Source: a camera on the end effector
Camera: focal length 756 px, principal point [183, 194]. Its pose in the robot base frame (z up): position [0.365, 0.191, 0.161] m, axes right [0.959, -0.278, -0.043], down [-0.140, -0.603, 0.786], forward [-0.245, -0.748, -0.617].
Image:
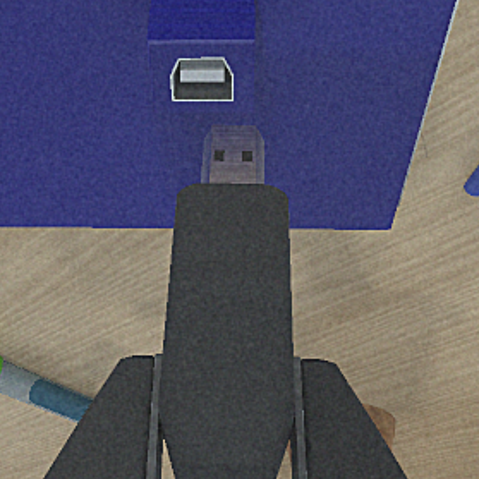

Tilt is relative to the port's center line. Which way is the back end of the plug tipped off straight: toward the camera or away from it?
The back end is tipped toward the camera.
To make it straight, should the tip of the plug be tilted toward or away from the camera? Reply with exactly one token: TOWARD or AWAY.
TOWARD
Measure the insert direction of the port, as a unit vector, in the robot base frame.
[0.00, 0.00, -1.00]
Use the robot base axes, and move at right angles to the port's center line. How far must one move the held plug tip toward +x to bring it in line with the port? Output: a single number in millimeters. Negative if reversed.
-5
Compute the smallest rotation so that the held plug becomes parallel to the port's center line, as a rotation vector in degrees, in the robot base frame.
[2, 1, 0]
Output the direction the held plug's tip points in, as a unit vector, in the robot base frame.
[0.01, -0.04, -1.00]
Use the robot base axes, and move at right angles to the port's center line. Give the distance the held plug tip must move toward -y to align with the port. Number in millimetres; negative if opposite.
-1
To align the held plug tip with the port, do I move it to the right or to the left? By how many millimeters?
left, 5 mm
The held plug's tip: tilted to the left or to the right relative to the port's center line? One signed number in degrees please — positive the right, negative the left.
+1
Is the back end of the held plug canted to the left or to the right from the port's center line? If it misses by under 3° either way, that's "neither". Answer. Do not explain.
neither
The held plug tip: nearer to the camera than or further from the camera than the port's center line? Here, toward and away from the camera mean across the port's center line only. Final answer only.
nearer
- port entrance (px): [202, 79]
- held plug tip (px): [233, 143]
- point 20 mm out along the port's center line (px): [197, 187]
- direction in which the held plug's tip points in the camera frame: [0.06, -0.77, 0.64]
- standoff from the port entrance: 13 mm
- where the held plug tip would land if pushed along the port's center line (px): [234, 76]
